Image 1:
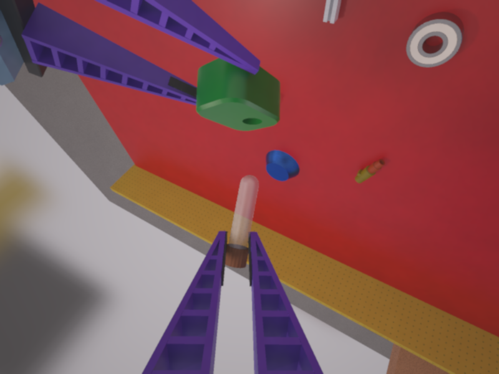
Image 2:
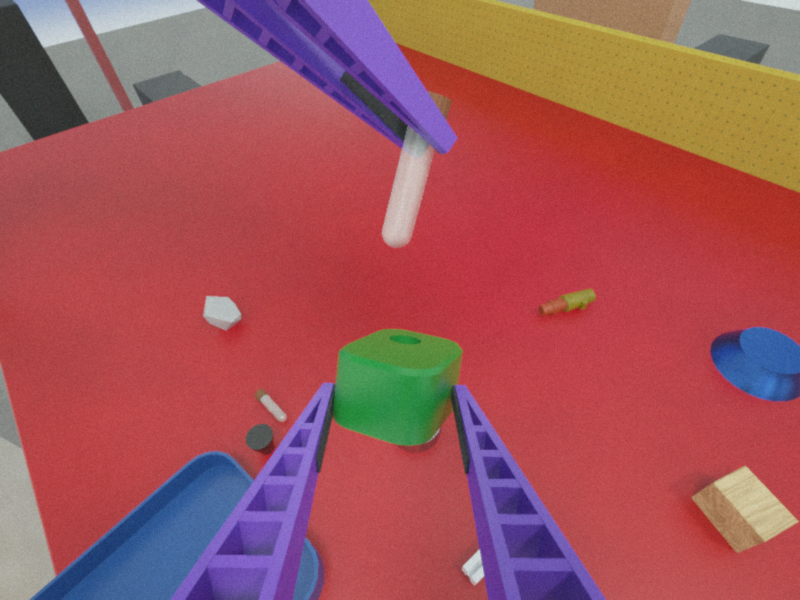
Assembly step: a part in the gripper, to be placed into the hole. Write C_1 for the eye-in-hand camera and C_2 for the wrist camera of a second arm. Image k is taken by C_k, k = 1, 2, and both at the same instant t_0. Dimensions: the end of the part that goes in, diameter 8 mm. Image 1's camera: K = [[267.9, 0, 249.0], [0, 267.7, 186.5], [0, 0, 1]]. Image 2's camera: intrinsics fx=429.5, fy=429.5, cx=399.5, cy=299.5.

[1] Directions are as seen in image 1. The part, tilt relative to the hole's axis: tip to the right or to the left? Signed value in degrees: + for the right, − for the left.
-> 9
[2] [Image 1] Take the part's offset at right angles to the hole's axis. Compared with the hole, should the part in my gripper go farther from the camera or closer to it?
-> It should go farther from the camera.
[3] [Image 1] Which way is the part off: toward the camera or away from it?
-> Toward the camera, 7.3 mm.
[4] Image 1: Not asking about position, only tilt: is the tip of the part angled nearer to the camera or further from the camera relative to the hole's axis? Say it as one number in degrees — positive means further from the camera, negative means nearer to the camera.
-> -4
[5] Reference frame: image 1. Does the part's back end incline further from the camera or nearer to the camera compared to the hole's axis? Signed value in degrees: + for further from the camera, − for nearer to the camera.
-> 4
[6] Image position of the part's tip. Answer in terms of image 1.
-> (251, 175)
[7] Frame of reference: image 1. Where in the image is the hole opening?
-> (252, 121)
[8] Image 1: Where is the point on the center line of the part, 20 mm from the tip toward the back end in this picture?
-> (242, 221)
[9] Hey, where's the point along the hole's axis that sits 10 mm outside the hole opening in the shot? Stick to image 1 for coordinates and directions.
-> (251, 142)
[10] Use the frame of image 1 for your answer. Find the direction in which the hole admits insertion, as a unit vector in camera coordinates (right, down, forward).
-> [0.03, -1.00, 0.09]
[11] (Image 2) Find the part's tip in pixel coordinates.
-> (393, 246)
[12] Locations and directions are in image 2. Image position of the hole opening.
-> (405, 339)
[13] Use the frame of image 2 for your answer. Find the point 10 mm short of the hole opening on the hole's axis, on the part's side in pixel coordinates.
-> (409, 306)
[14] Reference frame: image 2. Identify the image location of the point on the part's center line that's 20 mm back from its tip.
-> (412, 172)
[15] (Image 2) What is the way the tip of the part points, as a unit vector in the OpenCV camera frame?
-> [-0.25, 0.93, 0.28]
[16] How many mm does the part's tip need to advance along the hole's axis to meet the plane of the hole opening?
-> 26.4 mm
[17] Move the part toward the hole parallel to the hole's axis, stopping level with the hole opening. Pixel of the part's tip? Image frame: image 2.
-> (382, 340)
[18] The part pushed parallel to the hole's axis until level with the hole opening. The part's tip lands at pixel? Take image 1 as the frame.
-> (252, 115)
